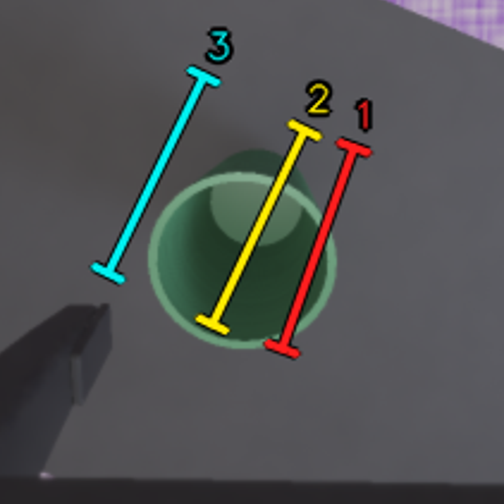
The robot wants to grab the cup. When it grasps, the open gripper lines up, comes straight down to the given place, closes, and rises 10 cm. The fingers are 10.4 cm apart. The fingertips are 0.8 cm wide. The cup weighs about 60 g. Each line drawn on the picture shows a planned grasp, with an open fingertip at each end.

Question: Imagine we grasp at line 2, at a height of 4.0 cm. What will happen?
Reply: It's held firmly, and lifts cleanly.
